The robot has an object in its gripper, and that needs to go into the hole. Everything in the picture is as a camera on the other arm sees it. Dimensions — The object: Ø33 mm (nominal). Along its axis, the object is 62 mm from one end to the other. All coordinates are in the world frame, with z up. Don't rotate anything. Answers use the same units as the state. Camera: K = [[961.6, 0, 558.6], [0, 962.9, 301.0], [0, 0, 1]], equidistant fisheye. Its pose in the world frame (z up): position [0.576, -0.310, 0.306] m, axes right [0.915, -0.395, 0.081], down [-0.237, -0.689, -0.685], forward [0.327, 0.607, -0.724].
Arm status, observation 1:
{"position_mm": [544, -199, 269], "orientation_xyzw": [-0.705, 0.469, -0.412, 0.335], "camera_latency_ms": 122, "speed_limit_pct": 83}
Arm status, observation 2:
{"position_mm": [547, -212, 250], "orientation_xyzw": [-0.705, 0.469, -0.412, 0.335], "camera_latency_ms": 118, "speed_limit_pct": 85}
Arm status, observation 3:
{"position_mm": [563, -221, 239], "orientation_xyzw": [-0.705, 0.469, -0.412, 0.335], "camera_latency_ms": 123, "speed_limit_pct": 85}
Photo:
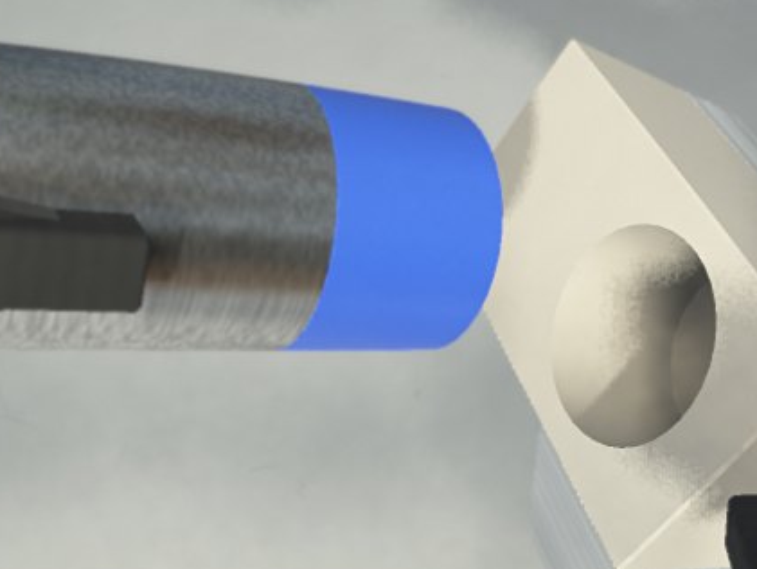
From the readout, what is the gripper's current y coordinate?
-221 mm

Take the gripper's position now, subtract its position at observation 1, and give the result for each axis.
[19, -22, -30]

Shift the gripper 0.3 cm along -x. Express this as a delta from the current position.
[-3, 0, 0]
